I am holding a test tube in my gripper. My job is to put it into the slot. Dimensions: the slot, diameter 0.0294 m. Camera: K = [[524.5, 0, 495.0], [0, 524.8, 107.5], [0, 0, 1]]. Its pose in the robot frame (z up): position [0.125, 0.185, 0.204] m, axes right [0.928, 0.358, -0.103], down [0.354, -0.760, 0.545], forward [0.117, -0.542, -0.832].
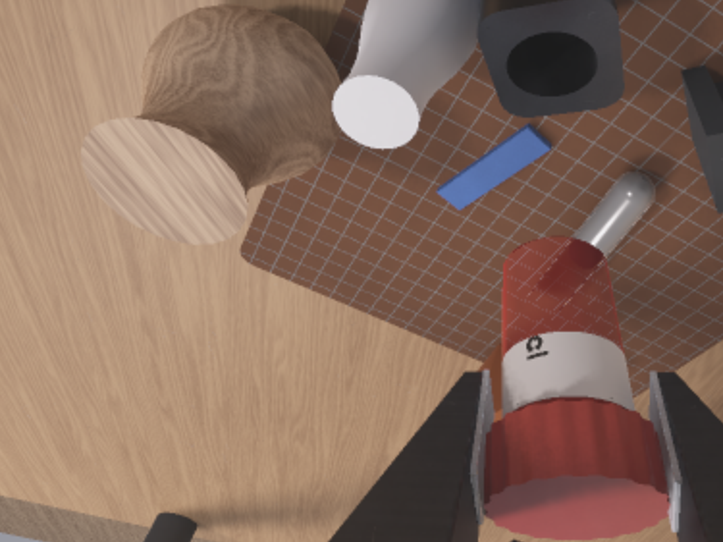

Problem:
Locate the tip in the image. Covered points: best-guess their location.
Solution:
(554, 267)
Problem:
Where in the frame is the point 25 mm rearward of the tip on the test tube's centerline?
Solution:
(562, 357)
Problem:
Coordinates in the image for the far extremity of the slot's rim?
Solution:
(552, 96)
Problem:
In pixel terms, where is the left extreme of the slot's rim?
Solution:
(506, 68)
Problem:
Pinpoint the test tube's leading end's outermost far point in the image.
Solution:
(556, 295)
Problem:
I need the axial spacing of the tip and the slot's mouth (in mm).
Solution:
60.3
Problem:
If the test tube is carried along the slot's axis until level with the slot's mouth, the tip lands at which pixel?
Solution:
(548, 101)
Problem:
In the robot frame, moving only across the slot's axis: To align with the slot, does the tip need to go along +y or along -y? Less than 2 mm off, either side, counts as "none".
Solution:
+y
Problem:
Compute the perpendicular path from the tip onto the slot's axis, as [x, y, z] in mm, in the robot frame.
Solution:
[-5.7, 15.4, 4.8]
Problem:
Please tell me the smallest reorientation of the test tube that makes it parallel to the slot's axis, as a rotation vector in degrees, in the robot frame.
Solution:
[13, 3, -1]
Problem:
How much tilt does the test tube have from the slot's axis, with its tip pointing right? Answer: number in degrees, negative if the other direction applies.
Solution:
-3
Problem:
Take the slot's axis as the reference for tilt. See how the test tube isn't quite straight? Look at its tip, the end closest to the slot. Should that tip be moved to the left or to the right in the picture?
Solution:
Right
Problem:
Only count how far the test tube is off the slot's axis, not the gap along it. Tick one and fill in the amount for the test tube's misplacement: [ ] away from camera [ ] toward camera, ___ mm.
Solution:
Away from camera, 17.0 mm
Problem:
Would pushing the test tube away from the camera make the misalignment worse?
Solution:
Yes
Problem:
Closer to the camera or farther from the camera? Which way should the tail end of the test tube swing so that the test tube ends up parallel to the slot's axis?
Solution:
farther
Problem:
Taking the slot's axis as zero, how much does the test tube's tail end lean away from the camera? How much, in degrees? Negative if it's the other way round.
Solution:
-13
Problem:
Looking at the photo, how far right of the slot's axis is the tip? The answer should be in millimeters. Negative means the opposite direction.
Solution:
-1.6
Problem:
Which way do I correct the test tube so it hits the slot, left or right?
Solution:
right
